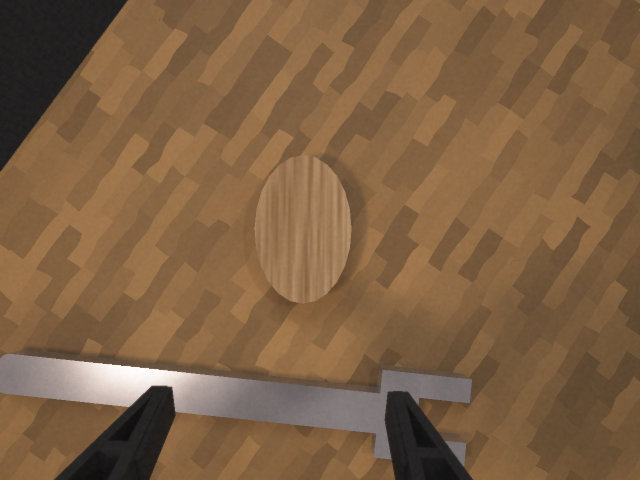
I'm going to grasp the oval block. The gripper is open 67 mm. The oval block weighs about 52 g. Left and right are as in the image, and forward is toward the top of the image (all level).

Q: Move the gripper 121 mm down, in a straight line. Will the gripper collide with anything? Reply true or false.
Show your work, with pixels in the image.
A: Path of the gripper's tip: [280, 403] to [296, 337]
Height above the table: 138 mm to 17 mm
Nothing is in the way.
Answer: false

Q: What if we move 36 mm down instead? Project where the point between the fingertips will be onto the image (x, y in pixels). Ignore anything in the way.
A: [287, 374]

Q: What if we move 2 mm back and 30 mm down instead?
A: [286, 382]

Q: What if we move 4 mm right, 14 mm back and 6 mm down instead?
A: [295, 439]

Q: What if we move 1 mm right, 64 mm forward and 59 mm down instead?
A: [292, 219]
